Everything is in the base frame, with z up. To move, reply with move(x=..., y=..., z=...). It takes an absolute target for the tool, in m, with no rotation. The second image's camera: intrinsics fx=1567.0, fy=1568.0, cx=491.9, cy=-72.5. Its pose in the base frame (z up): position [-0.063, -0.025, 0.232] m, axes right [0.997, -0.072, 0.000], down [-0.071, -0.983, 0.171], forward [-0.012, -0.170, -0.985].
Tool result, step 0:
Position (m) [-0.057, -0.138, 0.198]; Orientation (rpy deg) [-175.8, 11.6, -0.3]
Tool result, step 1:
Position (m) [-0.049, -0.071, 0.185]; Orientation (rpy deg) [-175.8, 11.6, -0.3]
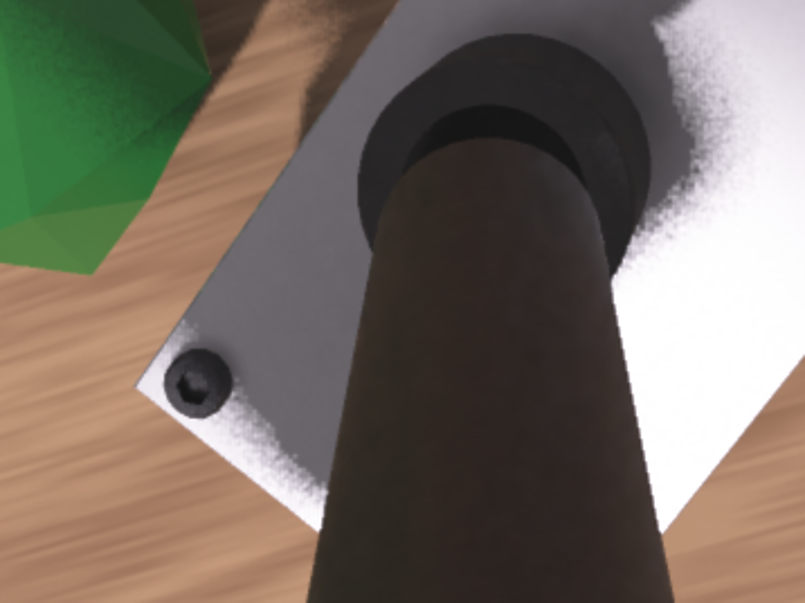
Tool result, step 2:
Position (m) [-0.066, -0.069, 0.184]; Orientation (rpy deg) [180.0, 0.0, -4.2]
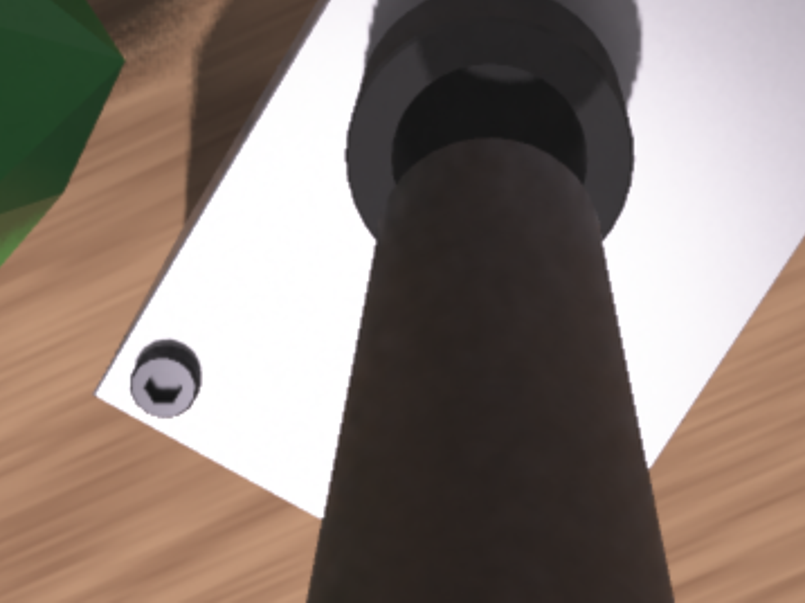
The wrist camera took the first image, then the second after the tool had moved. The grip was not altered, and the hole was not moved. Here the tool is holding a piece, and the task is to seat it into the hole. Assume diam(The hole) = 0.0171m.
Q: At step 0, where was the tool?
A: [-0.057, -0.138, 0.198]
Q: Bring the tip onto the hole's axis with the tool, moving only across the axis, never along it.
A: move(x=-0.066, y=-0.069, z=0.184)
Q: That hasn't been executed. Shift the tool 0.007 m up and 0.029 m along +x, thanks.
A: move(x=-0.037, y=-0.069, z=0.191)
